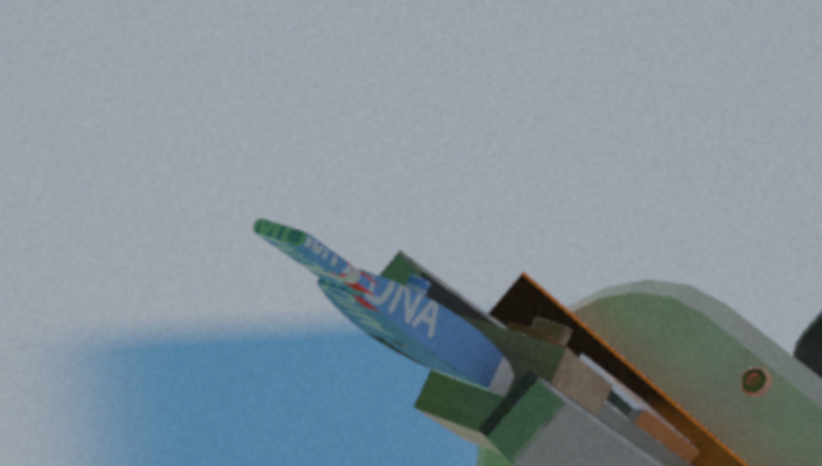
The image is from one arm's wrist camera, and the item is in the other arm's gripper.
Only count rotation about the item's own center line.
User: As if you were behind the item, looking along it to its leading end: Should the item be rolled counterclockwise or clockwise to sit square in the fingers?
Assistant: counterclockwise
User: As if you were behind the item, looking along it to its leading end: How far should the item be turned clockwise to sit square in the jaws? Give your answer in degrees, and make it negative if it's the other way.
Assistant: -20
